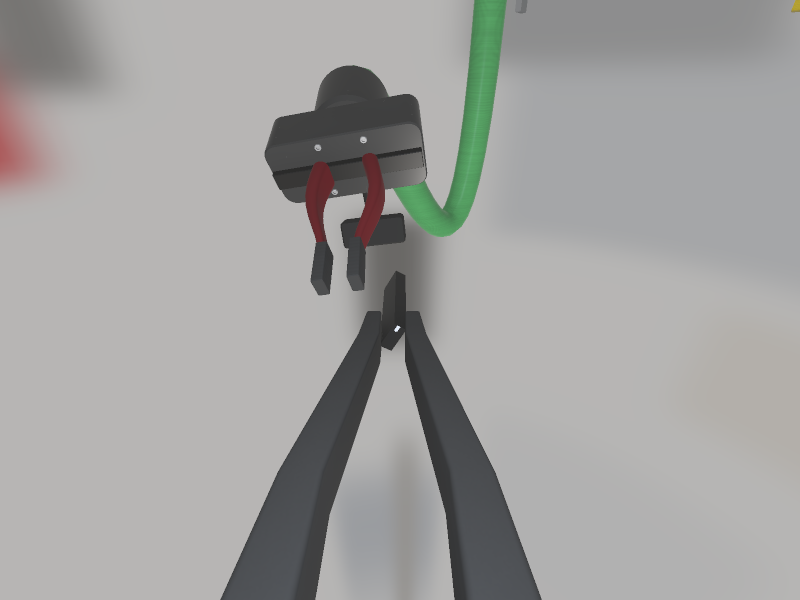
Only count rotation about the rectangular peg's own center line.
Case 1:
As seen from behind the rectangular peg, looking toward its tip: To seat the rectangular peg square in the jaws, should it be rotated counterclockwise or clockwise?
counterclockwise
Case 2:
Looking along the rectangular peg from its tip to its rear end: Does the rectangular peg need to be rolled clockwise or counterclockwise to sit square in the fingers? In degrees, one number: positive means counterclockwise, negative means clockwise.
-30
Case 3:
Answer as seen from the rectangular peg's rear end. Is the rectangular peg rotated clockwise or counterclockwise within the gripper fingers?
clockwise
